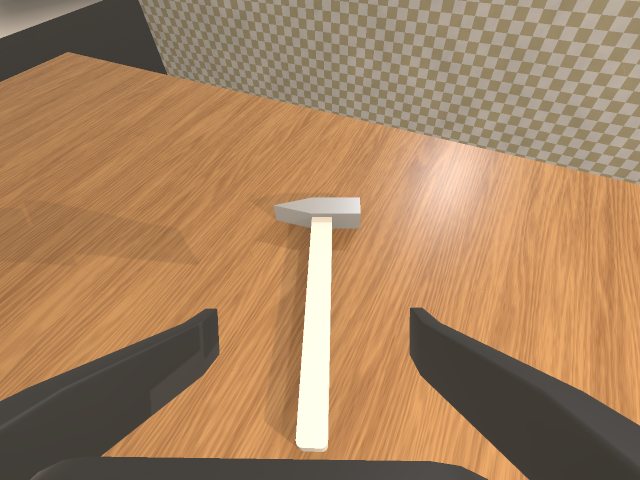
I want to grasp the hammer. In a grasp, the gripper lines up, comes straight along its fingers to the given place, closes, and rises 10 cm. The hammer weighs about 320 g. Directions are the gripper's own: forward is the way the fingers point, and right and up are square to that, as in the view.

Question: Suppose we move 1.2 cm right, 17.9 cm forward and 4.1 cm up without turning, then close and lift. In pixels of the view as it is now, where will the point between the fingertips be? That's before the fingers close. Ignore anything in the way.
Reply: [334, 223]

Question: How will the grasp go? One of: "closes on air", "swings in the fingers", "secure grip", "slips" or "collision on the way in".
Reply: secure grip
